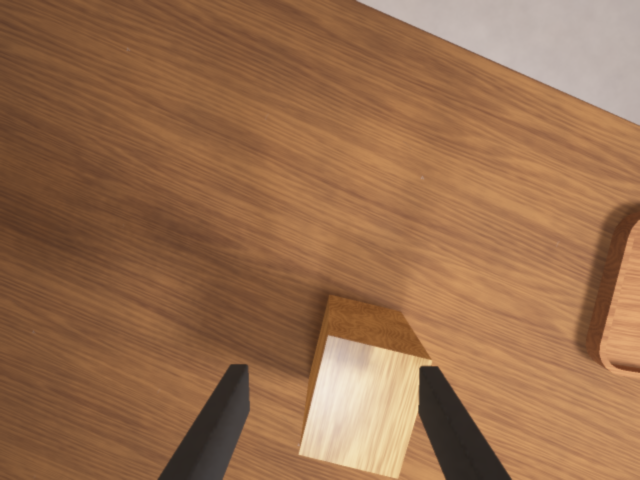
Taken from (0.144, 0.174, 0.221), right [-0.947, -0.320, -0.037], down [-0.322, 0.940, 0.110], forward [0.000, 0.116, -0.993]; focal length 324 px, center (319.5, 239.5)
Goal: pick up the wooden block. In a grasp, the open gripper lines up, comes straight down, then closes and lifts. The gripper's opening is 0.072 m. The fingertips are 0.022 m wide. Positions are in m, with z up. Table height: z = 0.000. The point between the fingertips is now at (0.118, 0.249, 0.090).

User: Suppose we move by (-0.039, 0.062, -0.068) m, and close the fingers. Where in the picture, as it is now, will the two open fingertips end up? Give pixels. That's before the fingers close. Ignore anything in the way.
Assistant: (303, 431) and (413, 433)

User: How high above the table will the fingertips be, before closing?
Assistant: 0.023 m

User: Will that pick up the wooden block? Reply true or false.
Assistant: false
